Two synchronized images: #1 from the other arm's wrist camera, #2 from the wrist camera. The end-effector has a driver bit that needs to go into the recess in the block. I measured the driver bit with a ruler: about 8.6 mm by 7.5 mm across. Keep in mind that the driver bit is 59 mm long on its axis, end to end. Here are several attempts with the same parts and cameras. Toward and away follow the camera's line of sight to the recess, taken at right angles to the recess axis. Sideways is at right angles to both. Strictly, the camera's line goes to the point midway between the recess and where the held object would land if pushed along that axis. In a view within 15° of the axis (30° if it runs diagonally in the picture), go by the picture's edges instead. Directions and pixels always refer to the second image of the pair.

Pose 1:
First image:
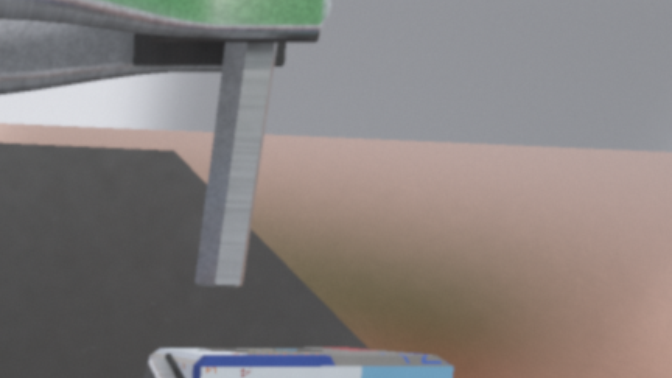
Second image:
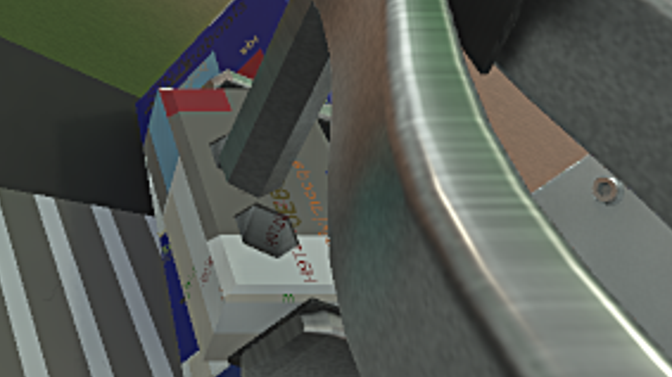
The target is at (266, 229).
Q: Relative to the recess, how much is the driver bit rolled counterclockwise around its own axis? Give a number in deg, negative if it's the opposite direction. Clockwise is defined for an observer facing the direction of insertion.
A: -1
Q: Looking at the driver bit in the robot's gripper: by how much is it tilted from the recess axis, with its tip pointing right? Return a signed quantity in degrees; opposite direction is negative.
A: -4
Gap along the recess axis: 11.4 mm

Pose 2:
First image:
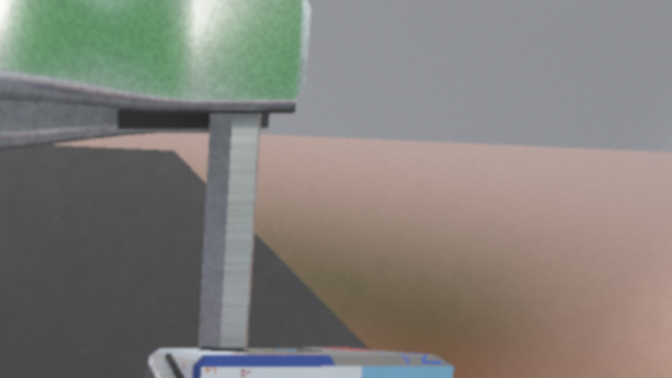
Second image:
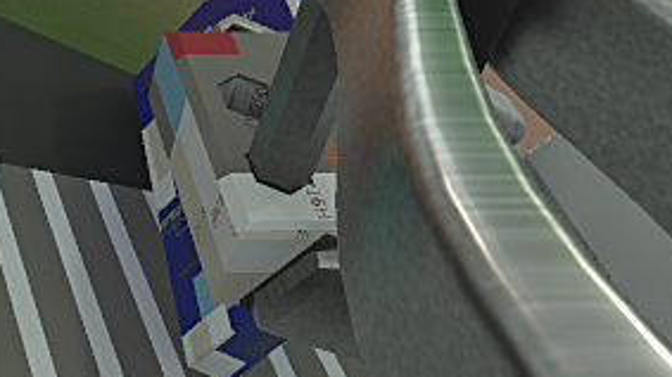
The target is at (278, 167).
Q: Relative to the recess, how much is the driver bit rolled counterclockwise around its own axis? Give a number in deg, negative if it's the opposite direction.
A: 0
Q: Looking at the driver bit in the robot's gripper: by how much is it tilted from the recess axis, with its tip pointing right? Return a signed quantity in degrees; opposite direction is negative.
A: 0
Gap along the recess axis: 0.1 mm

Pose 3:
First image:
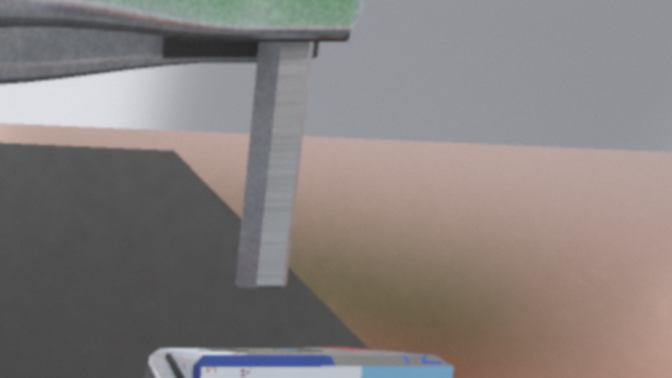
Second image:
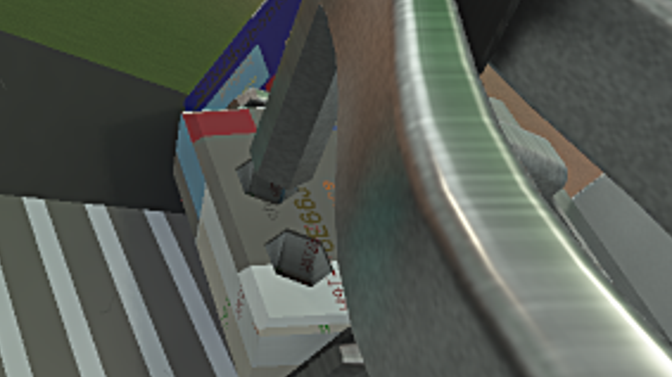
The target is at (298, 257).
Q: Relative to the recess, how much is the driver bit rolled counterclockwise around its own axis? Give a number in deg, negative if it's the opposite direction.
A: -6
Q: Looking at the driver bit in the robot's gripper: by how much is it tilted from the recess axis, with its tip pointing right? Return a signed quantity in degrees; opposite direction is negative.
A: -5
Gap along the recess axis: 11.1 mm
